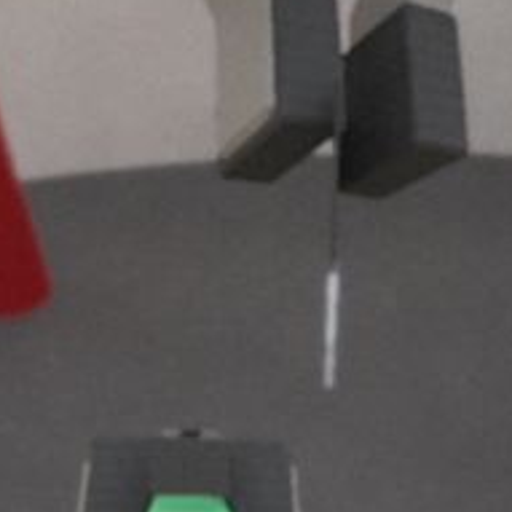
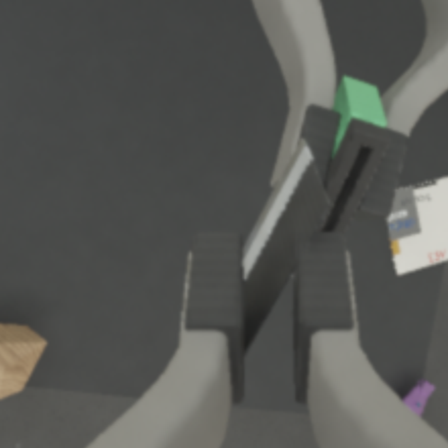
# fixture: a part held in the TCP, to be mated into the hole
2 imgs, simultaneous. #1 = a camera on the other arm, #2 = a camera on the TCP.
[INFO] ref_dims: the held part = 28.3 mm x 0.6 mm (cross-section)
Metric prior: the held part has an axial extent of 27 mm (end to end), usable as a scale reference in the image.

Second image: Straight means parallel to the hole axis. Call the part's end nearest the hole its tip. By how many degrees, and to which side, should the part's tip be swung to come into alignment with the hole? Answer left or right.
6 degrees, right

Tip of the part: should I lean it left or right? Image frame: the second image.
Right.

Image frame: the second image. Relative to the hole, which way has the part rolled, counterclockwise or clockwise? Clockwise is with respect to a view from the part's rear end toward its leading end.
Clockwise

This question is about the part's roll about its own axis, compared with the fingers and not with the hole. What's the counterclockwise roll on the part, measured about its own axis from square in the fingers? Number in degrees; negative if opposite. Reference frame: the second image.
-27

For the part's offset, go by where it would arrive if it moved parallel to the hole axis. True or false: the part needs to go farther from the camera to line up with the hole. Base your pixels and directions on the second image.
True

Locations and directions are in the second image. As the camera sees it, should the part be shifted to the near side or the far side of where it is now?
the far side

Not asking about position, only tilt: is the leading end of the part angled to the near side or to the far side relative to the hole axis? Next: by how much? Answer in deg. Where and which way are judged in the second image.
Far side, 11 deg
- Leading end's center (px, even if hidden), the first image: (329, 363)
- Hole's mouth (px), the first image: (191, 433)
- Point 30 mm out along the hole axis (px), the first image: (199, 152)
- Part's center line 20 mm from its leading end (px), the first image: (336, 169)
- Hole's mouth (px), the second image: (335, 213)
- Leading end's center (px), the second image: (264, 211)
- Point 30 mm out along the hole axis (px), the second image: (348, 329)
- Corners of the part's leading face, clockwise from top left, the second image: (299, 141), (303, 143), (232, 276), (229, 275)
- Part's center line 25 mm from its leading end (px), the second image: (278, 285)
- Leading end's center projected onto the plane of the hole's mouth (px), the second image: (265, 186)
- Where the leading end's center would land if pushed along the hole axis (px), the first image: (326, 438)
